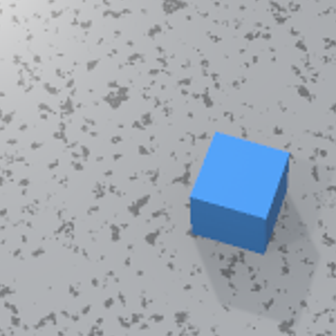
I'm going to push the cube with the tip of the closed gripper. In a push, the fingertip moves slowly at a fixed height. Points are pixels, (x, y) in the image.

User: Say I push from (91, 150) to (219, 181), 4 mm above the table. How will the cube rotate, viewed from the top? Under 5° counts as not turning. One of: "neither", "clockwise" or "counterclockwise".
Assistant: clockwise
